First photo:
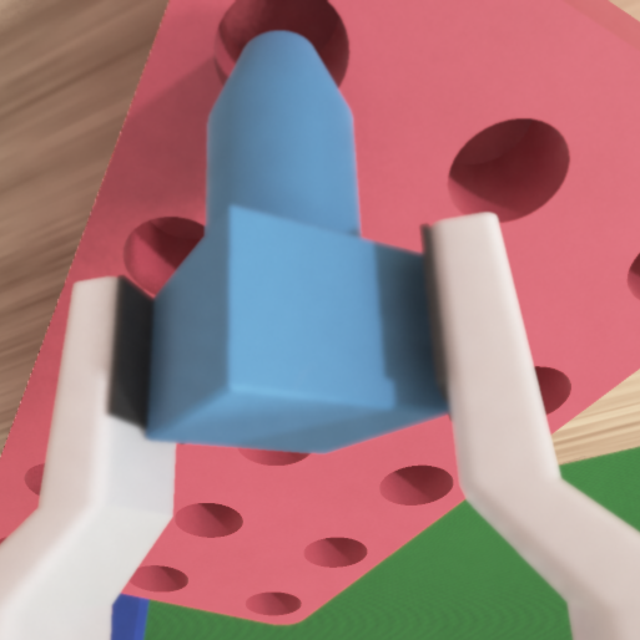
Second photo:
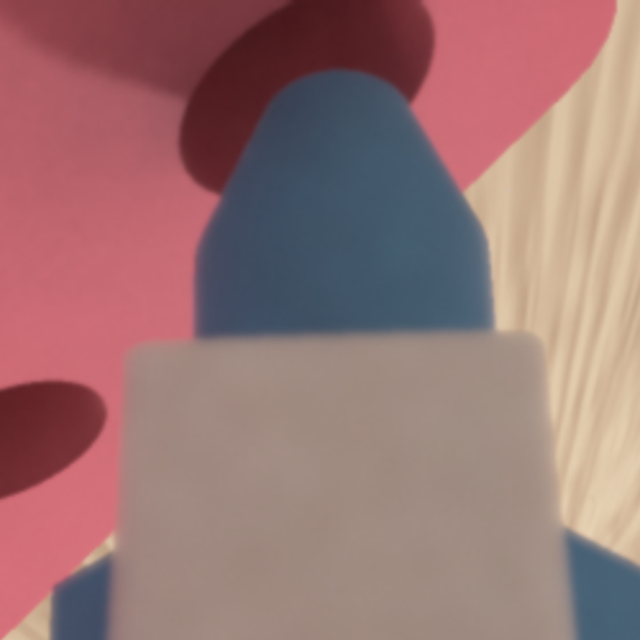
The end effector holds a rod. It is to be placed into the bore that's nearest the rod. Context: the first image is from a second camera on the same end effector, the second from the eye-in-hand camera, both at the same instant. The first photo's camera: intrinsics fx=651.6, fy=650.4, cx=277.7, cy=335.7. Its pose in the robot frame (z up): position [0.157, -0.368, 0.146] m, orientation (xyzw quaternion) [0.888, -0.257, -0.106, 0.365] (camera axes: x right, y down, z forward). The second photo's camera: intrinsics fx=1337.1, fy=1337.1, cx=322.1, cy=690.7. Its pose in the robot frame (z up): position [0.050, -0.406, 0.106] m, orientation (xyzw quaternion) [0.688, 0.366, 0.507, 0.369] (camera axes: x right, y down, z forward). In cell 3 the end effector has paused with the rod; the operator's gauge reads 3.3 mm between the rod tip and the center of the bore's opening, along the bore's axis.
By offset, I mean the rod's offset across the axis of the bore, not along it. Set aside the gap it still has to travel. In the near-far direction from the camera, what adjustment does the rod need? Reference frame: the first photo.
Move it farther from the camera.

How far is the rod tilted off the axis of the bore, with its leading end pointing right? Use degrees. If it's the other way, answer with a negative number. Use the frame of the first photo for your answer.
-1

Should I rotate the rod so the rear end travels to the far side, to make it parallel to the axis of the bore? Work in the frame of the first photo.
no
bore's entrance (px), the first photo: (281, 56)
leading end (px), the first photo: (278, 60)
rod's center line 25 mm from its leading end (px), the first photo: (282, 210)
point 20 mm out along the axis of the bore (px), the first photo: (282, 118)
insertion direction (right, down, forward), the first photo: [0.00, -0.70, 0.71]
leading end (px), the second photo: (338, 130)
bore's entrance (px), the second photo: (308, 99)
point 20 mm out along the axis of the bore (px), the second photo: (432, 328)
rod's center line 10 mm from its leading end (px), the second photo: (341, 246)
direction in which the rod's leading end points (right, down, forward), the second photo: [-0.02, -0.94, 0.35]
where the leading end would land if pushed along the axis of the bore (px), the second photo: (318, 93)
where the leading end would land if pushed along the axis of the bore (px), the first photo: (278, 51)

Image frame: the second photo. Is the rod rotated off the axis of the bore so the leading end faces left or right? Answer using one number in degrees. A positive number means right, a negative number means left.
21

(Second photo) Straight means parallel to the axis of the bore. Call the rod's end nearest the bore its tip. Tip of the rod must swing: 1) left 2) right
1
